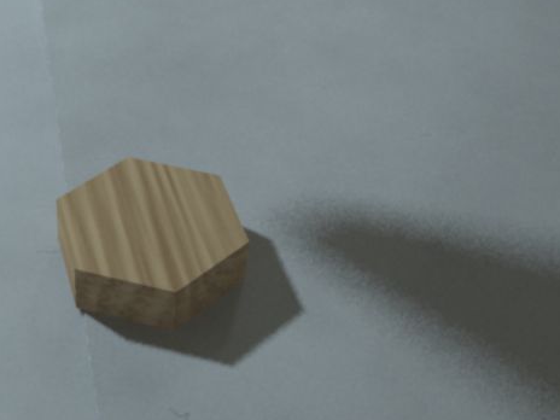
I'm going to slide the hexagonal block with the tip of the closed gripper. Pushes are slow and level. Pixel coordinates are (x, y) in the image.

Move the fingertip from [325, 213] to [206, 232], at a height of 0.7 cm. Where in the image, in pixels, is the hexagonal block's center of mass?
[149, 239]

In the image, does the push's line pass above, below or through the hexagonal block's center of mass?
Through it

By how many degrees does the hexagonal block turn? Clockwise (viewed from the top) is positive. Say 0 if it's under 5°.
0
